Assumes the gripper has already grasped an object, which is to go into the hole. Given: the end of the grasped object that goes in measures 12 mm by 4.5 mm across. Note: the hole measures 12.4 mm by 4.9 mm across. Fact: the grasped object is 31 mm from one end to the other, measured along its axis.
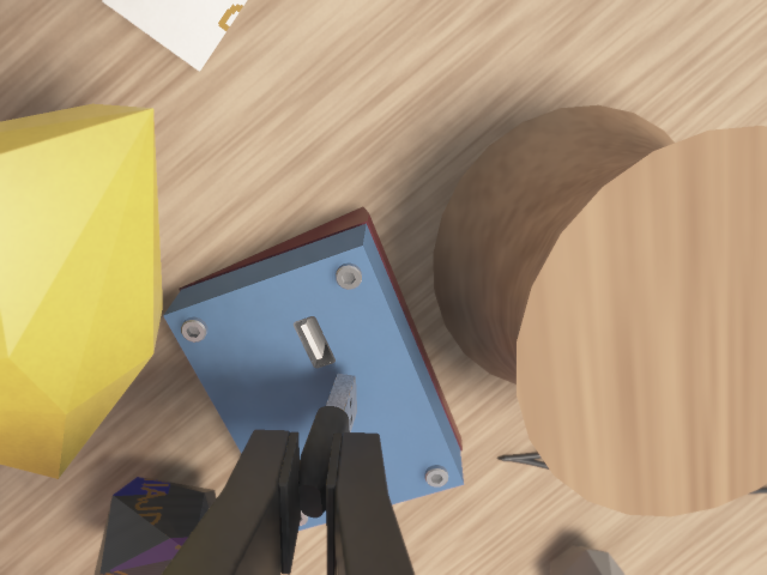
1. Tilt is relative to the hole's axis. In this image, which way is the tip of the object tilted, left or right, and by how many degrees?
Right, 7 degrees
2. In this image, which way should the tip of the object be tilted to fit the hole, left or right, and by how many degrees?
Left, 7 degrees
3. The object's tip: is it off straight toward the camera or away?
Toward, by 14°.
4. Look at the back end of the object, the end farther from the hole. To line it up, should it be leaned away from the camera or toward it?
Toward it
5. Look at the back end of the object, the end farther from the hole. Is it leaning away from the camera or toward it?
Away
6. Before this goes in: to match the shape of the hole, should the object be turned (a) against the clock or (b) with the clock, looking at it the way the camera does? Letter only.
a
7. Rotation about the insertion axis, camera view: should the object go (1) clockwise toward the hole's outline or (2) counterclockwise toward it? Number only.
2
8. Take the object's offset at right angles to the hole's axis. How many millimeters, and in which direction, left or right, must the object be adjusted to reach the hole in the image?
9.7 mm, left
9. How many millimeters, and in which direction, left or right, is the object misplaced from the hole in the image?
9.7 mm, right
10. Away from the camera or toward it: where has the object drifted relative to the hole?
Away from it
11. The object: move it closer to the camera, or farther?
Closer
